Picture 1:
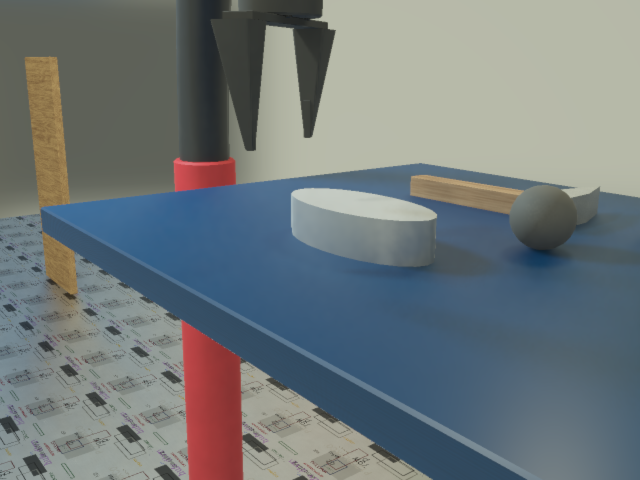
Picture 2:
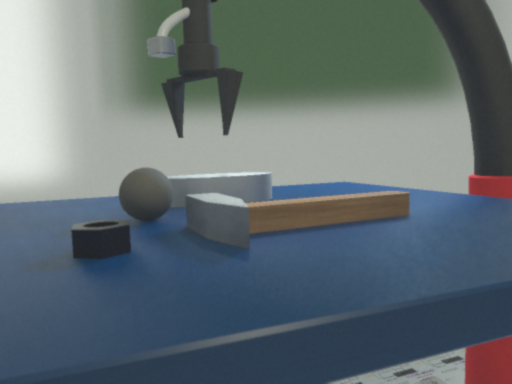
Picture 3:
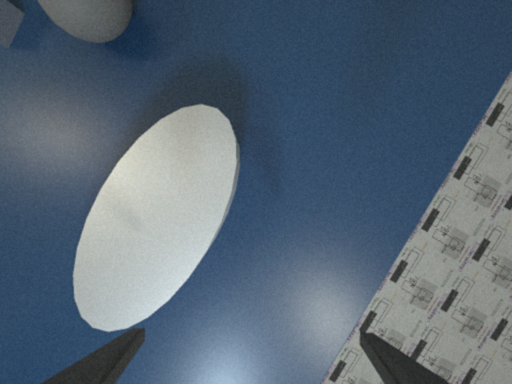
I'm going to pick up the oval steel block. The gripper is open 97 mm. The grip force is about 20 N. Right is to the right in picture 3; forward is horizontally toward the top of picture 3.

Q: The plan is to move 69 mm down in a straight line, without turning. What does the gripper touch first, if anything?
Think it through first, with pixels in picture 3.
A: Path of the gripper's tip: (252, 335) to (253, 277)
Height above the table: 94 mm to 26 mm
After 58 mm, a finger hits the oval steel block at (181, 278).
Answer: The oval steel block
